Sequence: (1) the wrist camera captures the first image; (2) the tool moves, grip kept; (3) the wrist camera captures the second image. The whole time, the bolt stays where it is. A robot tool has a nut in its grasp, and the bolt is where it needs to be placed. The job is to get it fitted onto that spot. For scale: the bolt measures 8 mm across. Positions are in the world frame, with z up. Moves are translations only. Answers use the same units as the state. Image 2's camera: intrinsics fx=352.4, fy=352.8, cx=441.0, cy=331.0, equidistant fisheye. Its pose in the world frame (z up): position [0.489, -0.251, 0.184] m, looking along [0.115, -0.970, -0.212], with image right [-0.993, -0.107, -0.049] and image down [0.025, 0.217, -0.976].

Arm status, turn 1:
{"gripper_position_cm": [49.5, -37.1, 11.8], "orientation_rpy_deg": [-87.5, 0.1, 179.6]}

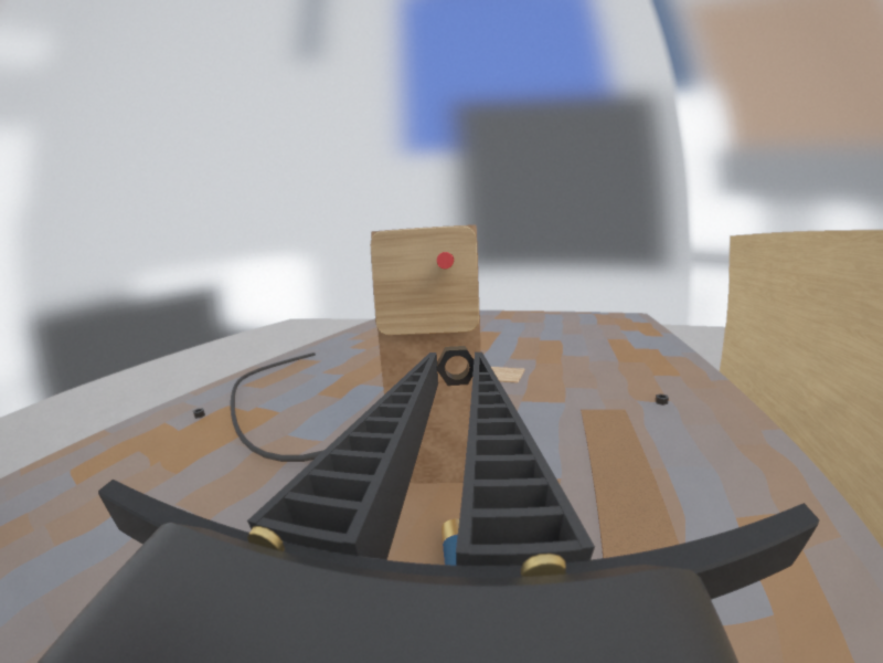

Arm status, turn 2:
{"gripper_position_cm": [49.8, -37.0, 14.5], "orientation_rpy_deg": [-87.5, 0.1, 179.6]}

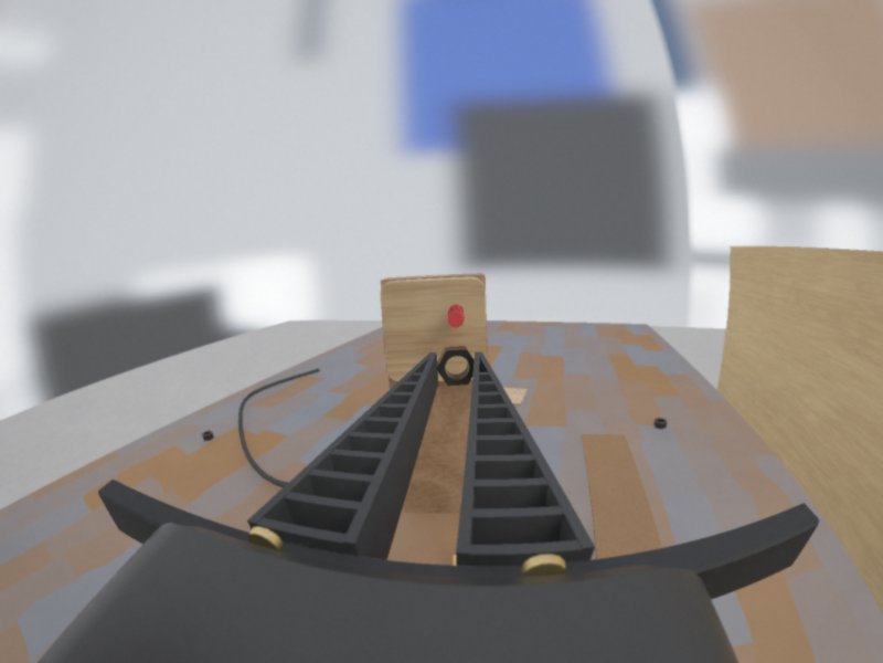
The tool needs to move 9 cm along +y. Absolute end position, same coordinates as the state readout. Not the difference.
[49.8, -28.0, 14.5]
